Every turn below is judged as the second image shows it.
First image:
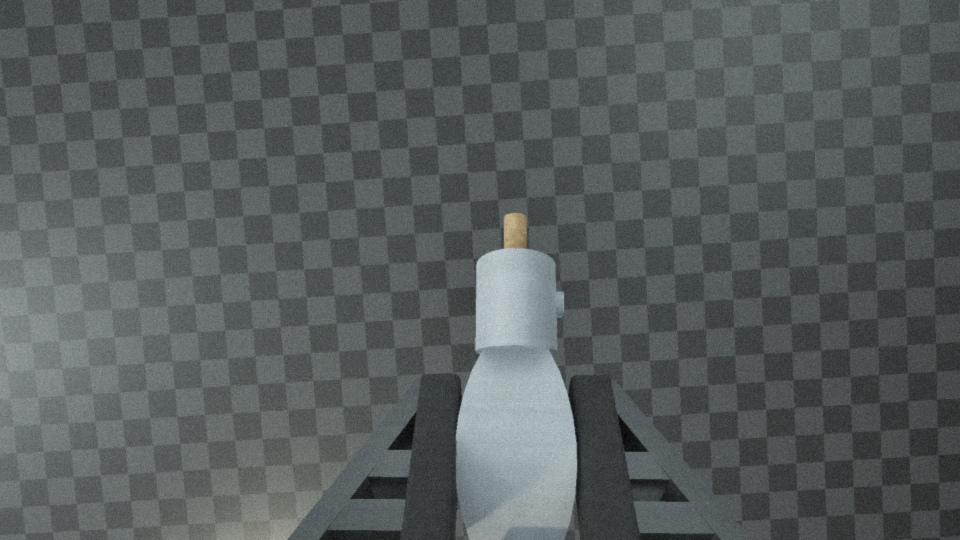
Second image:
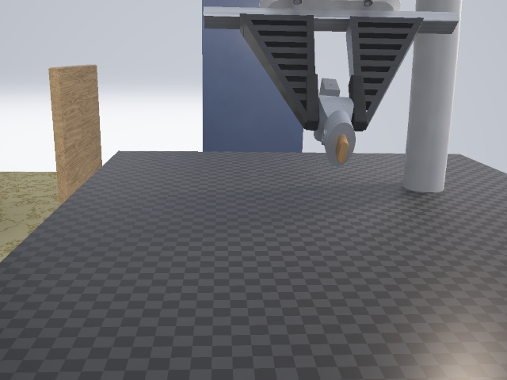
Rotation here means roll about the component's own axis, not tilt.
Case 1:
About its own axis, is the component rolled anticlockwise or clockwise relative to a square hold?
Clockwise
